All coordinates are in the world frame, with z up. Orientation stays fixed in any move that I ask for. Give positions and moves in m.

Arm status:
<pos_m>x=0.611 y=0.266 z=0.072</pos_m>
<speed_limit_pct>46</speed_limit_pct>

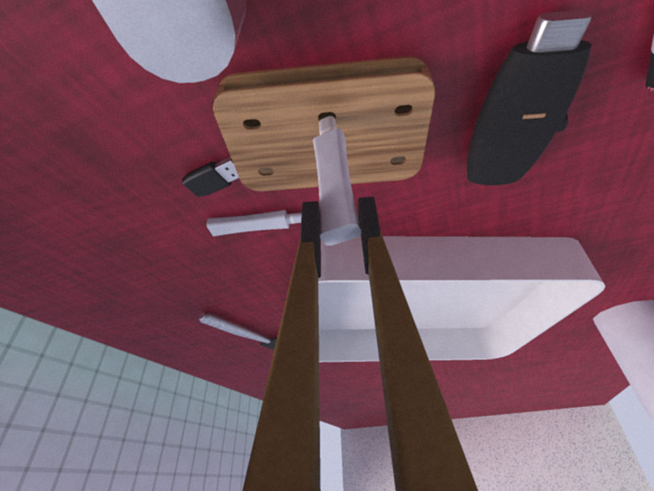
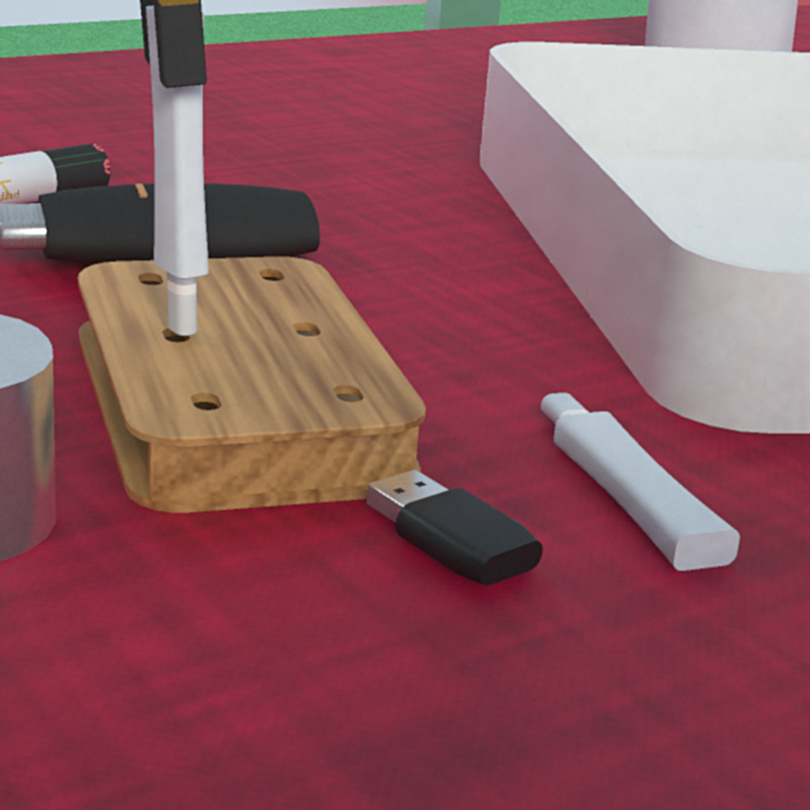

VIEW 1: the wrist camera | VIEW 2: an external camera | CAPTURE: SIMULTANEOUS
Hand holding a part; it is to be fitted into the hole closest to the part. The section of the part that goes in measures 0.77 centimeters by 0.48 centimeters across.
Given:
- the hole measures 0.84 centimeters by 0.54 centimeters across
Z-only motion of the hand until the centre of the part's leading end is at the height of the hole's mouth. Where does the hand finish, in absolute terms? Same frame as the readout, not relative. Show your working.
Now at x=0.611 y=0.266 z=0.072
Move by x=0.000 y=0.000 z=-0.001
x: 0.611 + 0.000 = 0.611
y: 0.266 + 0.000 = 0.266
z: 0.072 - 0.001 = 0.071
=> x=0.611 y=0.266 z=0.071
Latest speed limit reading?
46%
